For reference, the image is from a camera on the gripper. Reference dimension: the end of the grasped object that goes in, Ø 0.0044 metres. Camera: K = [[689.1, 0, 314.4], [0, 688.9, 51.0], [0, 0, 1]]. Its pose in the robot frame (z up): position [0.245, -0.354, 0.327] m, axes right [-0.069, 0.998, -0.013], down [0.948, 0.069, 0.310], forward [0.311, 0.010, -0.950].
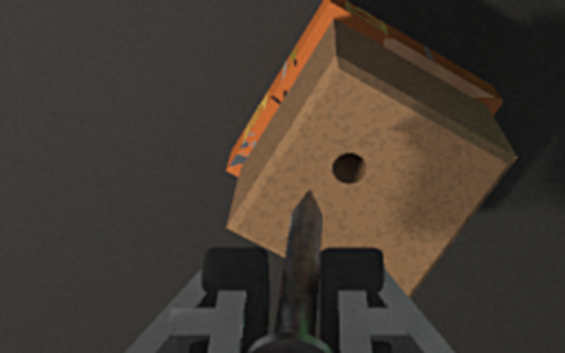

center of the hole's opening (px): x=349, y=168
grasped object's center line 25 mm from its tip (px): x=296, y=313
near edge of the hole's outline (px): x=349, y=152
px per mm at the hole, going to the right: 5.9
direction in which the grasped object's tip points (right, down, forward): [0.05, -0.35, 0.94]
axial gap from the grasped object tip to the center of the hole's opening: 17 mm
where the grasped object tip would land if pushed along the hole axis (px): x=311, y=140
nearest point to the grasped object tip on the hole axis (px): x=353, y=223
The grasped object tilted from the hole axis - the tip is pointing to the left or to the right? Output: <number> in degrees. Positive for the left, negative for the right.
-2
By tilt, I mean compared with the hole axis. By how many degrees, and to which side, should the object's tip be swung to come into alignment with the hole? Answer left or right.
2 degrees, left
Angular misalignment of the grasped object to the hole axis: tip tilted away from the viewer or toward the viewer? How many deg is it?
toward, 2 degrees
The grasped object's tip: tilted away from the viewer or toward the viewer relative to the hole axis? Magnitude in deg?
toward, 2 degrees
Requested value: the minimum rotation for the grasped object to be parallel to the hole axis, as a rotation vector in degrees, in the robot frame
[-2, -2, 0]
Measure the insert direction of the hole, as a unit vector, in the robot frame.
[0.00, 0.00, -1.00]
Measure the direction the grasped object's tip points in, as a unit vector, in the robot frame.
[-0.04, 0.03, -1.00]
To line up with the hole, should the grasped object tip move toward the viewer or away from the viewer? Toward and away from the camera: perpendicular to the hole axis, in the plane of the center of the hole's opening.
away
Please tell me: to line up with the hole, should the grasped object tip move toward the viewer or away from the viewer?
away
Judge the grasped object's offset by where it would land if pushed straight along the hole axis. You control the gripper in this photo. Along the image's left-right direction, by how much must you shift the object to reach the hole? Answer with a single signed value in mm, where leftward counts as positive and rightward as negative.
-6 mm
